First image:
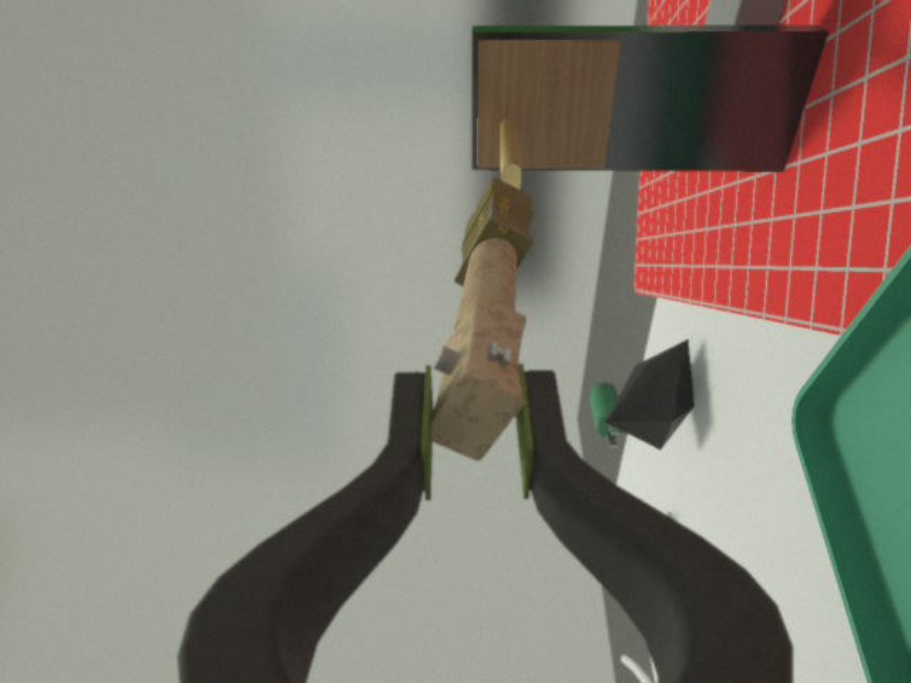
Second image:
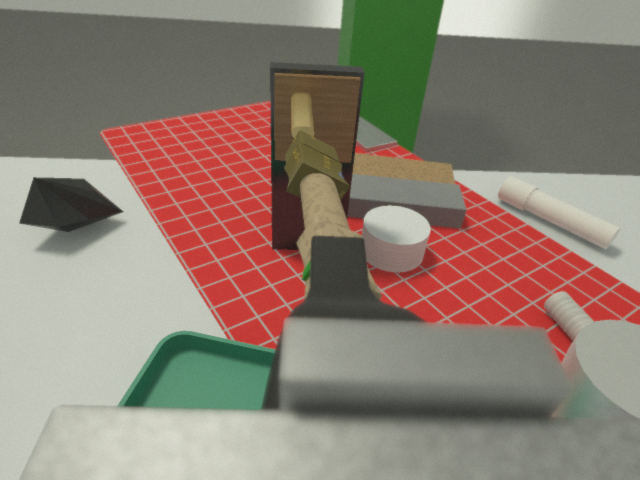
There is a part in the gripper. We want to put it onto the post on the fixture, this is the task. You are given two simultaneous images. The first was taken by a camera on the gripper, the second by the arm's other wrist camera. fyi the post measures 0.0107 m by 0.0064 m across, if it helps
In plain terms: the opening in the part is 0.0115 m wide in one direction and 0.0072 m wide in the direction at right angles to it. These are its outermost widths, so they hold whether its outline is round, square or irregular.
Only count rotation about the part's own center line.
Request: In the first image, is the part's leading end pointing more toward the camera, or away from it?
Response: away

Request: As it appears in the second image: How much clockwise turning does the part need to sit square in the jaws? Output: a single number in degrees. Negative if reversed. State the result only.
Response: -27
